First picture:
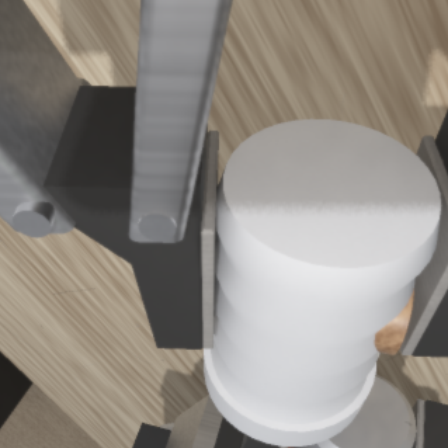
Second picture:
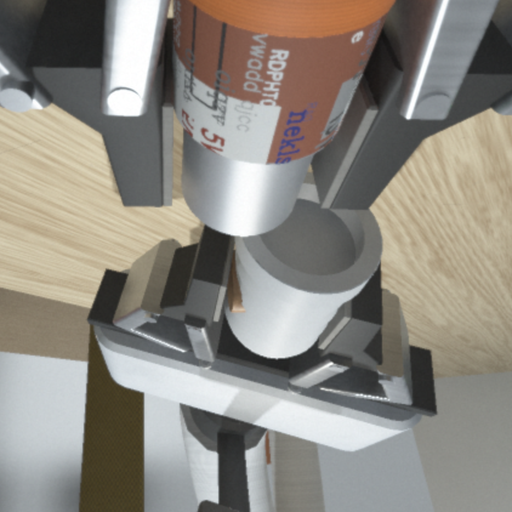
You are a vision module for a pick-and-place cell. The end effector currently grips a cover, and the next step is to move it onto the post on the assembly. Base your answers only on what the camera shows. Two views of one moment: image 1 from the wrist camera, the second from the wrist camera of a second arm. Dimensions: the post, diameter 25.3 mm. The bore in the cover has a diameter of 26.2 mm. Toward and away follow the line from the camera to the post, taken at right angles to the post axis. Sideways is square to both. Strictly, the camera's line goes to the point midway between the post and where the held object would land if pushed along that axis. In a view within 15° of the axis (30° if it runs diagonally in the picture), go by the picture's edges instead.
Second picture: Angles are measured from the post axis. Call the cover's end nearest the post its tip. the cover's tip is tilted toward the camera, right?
no
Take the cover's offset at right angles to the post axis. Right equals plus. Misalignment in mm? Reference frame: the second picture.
18.2 mm
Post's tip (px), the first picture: (362, 412)
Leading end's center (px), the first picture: (284, 367)
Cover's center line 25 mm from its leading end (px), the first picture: (301, 300)
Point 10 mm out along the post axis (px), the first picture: (372, 391)
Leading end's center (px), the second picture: (309, 225)
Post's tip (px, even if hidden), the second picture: (237, 190)
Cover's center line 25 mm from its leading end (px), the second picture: (288, 272)
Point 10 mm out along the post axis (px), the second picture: (232, 213)
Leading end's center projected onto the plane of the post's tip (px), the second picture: (323, 195)
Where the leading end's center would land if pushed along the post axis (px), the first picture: (278, 396)
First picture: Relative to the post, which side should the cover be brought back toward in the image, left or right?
Right
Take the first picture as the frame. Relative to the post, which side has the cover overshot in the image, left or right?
Left
